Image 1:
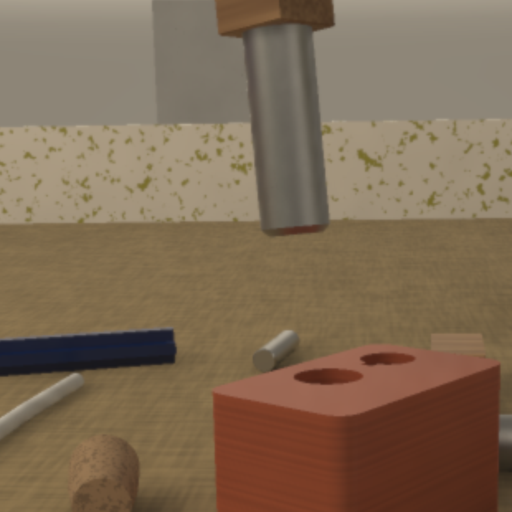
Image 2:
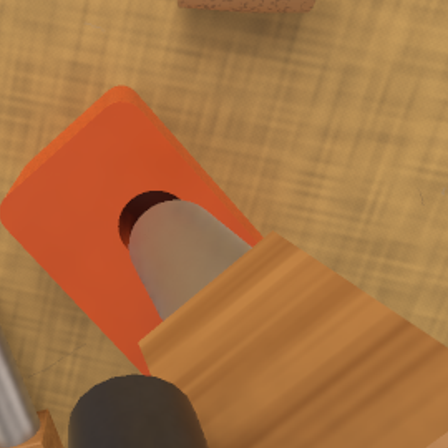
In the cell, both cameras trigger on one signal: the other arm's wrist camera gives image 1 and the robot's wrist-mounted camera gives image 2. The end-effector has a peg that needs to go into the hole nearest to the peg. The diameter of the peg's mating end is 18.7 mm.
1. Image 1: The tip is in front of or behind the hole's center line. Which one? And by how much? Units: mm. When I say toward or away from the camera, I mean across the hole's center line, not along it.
Behind, 0.2 mm
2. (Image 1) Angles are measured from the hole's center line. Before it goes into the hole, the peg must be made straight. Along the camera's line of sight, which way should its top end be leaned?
Toward the camera
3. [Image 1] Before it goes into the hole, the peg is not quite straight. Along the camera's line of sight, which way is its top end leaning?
Away from the camera
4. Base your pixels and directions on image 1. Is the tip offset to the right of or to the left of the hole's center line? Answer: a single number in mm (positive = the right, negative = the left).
-8.1
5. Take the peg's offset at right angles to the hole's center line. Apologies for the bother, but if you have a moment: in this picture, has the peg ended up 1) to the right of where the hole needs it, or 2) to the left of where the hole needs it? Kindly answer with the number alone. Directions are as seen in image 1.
2
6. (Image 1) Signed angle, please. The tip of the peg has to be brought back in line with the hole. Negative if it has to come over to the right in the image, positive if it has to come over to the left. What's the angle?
4°
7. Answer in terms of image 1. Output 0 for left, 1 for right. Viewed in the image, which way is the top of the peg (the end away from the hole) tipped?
0
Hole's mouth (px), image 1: (328, 376)
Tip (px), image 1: (296, 234)
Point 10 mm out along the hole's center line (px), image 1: (327, 340)
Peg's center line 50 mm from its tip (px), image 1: (278, 45)
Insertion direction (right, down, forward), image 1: [0.02, 0.98, 0.22]
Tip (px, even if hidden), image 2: (172, 242)
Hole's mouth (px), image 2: (155, 226)
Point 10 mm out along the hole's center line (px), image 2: (157, 237)
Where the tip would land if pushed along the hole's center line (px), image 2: (161, 196)
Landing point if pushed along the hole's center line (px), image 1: (298, 376)
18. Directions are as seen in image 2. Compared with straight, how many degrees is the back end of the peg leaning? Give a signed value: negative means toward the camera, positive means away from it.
-2°
